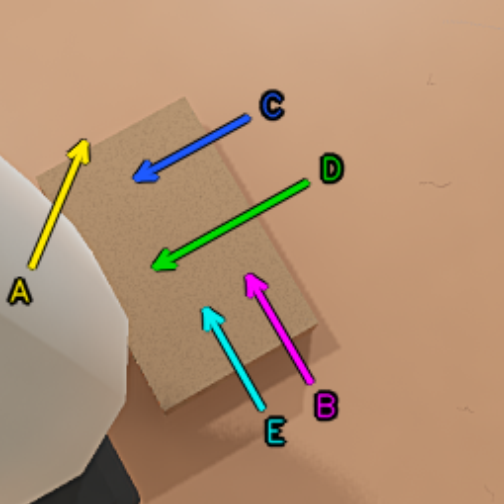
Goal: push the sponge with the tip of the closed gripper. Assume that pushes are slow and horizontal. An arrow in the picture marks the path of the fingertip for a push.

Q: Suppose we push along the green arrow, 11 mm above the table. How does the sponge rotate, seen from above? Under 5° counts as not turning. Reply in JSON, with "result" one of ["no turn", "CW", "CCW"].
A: {"result": "no turn"}
